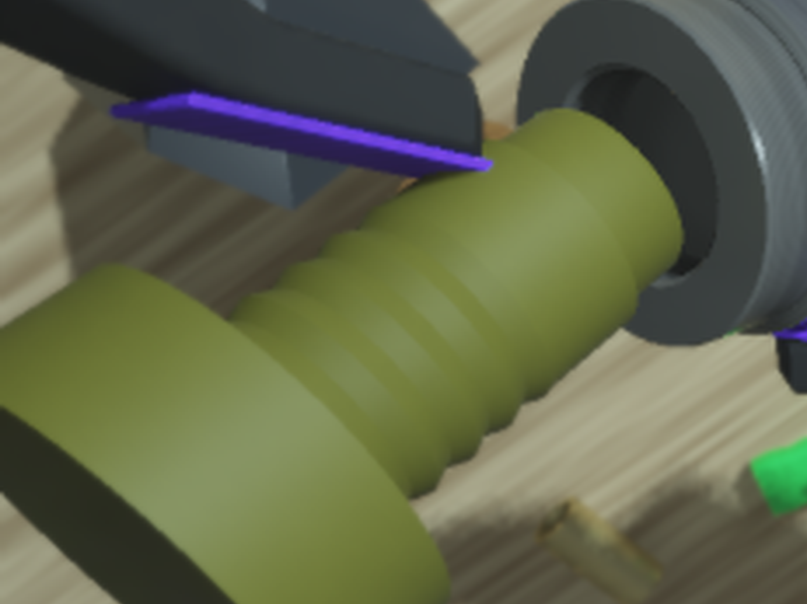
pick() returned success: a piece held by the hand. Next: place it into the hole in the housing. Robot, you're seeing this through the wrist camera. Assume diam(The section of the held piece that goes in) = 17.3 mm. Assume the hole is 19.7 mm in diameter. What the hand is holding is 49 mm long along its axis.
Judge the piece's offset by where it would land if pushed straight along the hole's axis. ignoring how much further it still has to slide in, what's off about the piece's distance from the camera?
it's too close

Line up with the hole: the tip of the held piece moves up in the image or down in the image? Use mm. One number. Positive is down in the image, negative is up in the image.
0

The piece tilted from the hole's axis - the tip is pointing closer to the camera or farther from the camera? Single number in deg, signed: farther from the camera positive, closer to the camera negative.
-8

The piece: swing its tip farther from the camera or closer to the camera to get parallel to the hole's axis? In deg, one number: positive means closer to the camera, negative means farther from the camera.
-8

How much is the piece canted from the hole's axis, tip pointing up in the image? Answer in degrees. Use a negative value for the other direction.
20

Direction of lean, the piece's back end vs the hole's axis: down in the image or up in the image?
Down

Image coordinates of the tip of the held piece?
(610,188)

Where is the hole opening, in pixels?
(635,178)

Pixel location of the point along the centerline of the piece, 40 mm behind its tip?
(233,480)

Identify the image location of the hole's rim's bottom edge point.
(667,279)

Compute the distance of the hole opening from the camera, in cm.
14.4 cm

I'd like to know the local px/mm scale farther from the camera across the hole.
7.2

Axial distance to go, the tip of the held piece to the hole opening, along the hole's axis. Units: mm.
4 mm

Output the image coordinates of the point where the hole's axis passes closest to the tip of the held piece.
(598,187)

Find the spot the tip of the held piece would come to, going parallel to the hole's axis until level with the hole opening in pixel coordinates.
(647,179)
